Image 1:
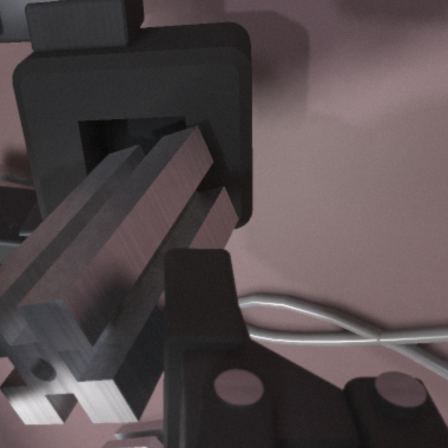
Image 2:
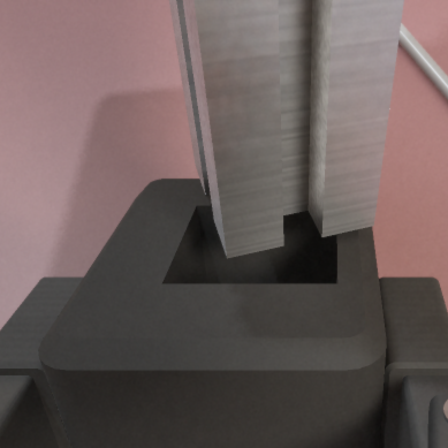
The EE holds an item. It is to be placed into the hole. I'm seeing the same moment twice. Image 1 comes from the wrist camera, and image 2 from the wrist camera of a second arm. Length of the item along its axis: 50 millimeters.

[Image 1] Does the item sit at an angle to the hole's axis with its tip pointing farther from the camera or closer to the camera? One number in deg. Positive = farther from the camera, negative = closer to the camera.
-7

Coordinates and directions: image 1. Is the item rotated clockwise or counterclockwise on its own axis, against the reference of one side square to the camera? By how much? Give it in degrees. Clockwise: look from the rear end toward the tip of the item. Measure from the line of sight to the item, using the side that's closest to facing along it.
34° clockwise

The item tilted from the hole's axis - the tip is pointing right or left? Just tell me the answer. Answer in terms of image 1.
right

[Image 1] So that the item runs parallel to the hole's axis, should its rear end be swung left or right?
right

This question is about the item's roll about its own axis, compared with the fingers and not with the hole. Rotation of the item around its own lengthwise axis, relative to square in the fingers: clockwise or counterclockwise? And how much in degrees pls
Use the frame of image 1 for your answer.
27° counterclockwise

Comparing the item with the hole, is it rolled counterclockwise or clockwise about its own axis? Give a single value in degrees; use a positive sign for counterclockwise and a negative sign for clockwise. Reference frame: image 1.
21

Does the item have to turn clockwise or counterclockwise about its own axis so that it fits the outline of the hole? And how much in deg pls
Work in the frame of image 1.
21° clockwise

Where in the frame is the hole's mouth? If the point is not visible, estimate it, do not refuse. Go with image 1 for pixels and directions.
(136, 168)

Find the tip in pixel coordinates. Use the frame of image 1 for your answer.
(173, 186)

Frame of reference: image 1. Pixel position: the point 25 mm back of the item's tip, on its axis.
(120, 259)

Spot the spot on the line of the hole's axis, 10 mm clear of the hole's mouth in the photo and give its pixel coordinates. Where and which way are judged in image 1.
(128, 191)

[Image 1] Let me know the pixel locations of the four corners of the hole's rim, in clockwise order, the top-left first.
(77, 120), (185, 116), (192, 213), (93, 215)

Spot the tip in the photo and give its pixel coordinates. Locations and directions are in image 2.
(280, 194)

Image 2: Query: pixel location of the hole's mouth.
(259, 240)

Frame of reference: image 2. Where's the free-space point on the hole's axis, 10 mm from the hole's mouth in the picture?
(253, 169)

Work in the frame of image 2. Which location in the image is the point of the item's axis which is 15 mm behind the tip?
(278, 97)

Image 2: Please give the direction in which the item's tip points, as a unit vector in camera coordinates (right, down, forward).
[-0.04, 0.67, 0.74]

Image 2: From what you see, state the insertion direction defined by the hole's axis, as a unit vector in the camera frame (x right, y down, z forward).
[0.00, 0.84, 0.55]

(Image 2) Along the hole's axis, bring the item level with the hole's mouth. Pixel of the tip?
(281, 214)

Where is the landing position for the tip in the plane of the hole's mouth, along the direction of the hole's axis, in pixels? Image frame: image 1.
(174, 179)
